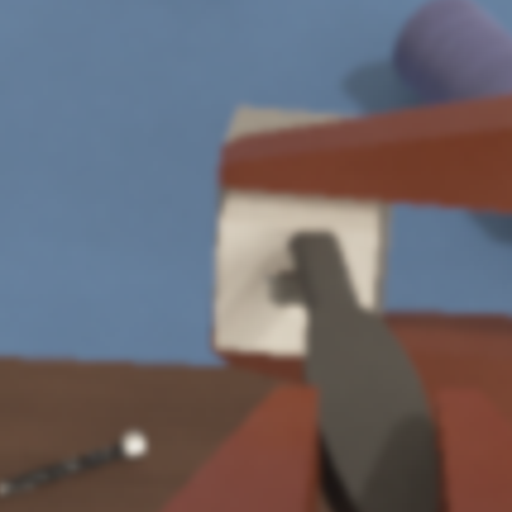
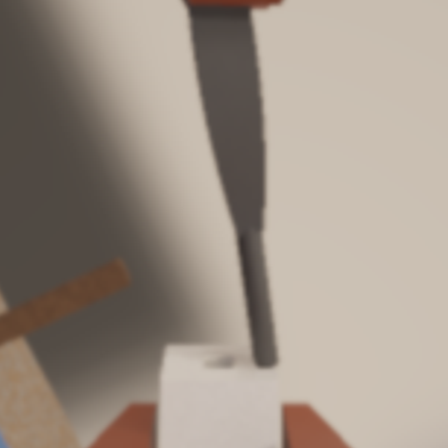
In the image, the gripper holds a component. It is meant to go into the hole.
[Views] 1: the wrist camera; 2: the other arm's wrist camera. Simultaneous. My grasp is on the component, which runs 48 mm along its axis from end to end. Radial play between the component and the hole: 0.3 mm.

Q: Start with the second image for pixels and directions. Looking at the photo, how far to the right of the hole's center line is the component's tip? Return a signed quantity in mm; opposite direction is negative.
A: 5

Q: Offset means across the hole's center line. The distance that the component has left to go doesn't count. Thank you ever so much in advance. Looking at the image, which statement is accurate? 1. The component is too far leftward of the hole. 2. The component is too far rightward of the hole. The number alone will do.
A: 2

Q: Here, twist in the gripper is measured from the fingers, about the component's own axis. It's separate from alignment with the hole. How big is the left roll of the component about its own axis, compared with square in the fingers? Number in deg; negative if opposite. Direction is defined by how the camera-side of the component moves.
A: 0.7

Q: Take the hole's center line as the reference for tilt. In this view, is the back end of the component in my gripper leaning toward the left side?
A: Yes

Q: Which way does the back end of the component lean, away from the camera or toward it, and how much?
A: Toward the camera, 10.2 degrees.

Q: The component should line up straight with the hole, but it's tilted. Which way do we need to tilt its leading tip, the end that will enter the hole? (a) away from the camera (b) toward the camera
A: b

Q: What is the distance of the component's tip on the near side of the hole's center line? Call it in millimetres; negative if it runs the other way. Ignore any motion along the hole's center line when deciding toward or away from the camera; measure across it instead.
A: 1

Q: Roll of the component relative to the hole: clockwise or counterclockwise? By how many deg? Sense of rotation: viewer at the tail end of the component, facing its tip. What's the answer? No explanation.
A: Counterclockwise, 3.9 deg

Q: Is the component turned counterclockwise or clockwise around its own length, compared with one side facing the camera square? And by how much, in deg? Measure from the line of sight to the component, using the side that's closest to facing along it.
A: Can't tell exactly from this view: somewhere between 14.0 deg clockwise and 17.0 deg counterclockwise. A closer look or another angle would help.

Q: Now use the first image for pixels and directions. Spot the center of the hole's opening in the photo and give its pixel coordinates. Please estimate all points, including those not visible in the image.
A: (295, 291)

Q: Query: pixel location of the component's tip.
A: (313, 243)

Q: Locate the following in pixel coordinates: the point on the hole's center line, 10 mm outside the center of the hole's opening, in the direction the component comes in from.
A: (289, 328)

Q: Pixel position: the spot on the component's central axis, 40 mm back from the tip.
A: (384, 483)

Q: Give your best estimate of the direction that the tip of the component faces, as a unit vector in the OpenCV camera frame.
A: [-0.18, -0.53, 0.83]

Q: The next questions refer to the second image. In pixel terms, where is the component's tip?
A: (265, 360)

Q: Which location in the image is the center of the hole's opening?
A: (219, 362)

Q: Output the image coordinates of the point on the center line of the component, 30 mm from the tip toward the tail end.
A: (227, 77)

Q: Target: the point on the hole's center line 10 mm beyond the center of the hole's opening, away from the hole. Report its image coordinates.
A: (219, 271)

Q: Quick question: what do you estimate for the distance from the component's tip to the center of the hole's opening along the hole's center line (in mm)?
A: 1 mm

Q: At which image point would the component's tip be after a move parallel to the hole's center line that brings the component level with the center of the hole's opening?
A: (265, 365)

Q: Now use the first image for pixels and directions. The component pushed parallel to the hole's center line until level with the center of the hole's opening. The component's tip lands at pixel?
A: (313, 241)

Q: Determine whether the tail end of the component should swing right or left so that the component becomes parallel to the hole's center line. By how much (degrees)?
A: Left, 10.5 deg

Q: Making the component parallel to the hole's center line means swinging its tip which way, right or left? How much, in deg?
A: Right, 10.5 deg
